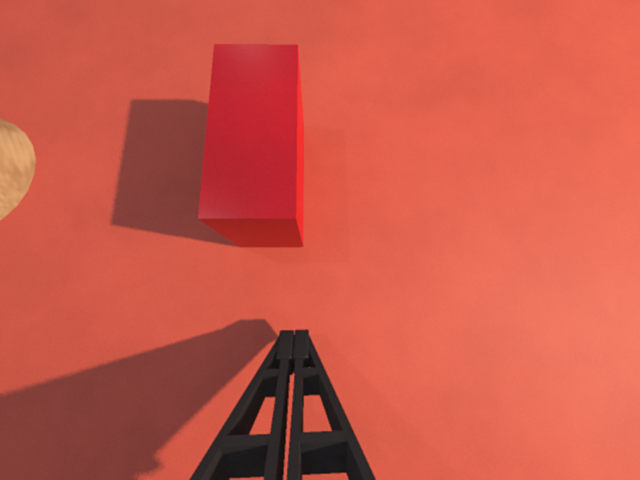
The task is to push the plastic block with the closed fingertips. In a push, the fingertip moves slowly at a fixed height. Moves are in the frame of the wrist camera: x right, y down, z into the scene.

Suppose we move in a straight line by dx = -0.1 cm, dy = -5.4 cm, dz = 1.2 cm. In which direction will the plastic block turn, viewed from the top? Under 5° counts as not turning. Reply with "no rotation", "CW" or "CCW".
CCW

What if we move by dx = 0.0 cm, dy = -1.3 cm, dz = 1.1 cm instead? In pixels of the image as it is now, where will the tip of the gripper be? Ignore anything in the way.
(296, 302)

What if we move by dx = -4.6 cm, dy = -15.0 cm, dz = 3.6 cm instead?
(220, 53)

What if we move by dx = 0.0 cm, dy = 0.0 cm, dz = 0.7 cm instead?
(296, 332)

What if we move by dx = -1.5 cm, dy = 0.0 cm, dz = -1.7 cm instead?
(251, 354)

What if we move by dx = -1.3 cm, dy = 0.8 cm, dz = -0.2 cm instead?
(263, 358)
